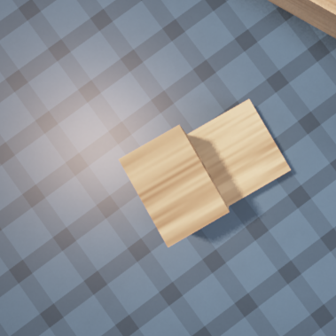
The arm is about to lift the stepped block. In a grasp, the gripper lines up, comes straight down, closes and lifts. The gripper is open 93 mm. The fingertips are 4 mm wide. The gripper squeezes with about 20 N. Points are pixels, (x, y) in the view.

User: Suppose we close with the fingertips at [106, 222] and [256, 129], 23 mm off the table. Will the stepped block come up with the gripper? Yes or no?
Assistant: Yes
